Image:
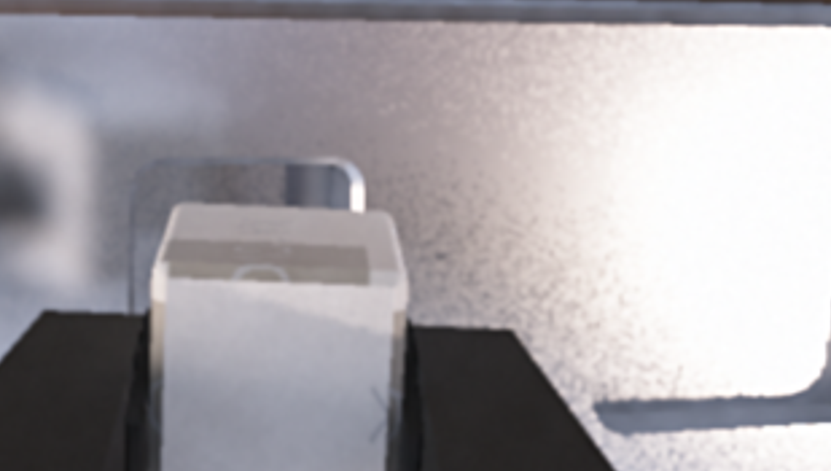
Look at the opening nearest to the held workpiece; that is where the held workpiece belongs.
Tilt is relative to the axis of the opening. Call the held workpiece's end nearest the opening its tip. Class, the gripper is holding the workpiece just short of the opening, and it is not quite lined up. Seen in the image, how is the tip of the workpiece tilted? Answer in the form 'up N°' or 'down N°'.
down 2°

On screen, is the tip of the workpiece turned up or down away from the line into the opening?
down

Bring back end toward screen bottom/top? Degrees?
Toward screen bottom, 2°

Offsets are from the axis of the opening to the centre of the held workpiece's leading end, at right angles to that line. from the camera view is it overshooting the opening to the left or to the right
to the left

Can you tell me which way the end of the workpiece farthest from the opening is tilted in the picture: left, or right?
Left

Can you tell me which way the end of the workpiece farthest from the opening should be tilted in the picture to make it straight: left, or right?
Right

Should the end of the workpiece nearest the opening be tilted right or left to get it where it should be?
left

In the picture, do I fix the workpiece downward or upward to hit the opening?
Fix it downward in the picture.

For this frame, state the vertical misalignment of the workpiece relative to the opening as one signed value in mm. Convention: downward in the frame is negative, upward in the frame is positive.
+2.1 mm

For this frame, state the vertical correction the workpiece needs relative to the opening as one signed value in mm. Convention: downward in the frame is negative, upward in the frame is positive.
-2.1 mm
